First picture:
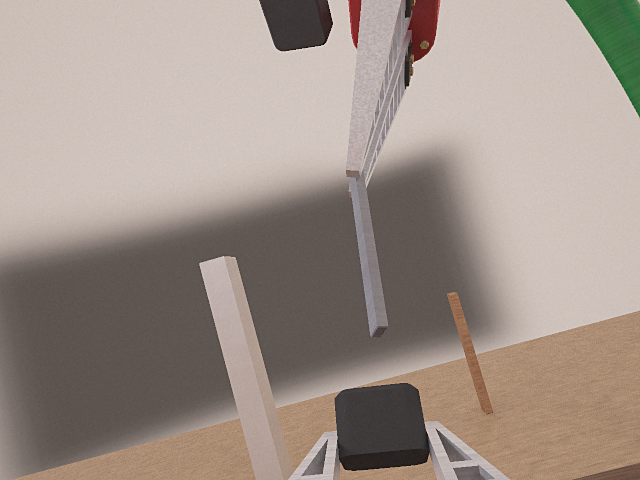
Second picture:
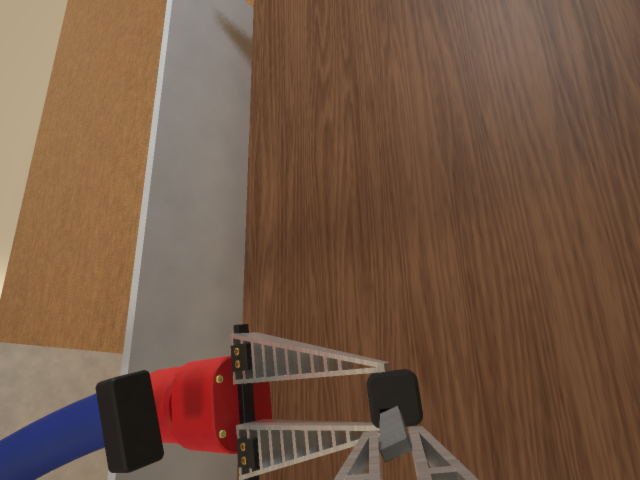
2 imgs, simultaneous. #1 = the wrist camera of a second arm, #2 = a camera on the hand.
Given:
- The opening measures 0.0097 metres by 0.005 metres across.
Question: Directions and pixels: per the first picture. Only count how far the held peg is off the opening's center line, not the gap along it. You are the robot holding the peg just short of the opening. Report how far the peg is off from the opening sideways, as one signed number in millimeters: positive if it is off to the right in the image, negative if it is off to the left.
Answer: -2 mm
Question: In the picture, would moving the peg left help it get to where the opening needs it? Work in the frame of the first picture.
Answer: No
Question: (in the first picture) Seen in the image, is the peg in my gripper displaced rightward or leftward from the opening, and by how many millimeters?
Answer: Leftward, 2 mm
